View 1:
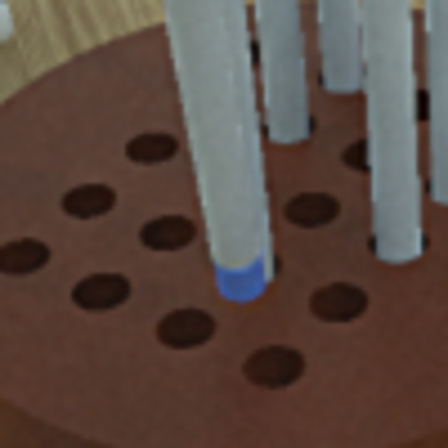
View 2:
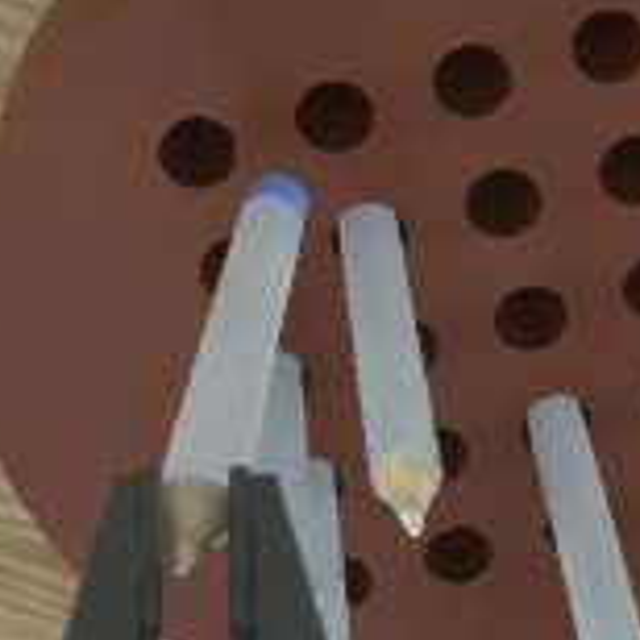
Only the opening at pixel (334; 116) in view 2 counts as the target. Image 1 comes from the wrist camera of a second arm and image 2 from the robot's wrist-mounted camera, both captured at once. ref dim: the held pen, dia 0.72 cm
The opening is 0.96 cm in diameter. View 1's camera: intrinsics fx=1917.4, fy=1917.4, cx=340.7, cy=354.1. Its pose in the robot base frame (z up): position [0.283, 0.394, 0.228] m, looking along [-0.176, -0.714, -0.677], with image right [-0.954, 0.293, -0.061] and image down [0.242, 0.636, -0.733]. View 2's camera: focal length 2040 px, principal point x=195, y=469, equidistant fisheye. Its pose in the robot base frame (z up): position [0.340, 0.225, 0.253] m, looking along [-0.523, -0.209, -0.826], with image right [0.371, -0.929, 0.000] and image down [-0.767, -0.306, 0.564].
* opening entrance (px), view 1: x=185, y=328
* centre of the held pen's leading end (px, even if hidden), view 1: x=242, y=286
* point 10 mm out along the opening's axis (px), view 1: x=178, y=279
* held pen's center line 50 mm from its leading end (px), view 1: x=199, y=43
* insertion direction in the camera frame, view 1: [0.06, 0.73, 0.68]
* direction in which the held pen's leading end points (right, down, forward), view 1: [0.07, 0.61, 0.79]
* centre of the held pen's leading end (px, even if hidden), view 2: x=276, y=201
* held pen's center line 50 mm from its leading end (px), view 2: x=229, y=380
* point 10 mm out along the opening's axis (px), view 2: x=339, y=152
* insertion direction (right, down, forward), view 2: [0.00, -0.56, 0.83]
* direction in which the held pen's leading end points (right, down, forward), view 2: [0.12, -0.46, 0.88]
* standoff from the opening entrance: 8.9 mm
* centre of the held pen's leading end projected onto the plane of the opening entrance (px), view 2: x=274, y=167
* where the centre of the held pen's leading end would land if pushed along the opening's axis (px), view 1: x=248, y=330

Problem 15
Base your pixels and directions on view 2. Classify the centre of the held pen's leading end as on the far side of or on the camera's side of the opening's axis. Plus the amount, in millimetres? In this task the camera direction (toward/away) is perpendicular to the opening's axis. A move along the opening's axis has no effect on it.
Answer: far side, 5.9 mm

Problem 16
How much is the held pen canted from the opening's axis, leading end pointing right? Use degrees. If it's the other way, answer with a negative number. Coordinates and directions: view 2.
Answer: 6

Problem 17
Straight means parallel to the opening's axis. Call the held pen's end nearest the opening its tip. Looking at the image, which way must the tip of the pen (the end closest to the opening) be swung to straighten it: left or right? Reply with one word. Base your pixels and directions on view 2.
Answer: left

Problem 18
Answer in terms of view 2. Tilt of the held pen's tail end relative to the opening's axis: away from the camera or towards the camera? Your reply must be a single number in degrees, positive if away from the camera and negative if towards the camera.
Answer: -8

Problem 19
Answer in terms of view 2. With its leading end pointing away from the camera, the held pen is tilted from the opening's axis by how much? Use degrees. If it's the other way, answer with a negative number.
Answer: 8

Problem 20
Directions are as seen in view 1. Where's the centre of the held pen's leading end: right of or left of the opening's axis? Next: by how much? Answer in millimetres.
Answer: right, 9.5 mm

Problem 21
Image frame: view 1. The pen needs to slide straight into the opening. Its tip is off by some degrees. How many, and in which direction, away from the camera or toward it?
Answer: 10 degrees, away from the camera.
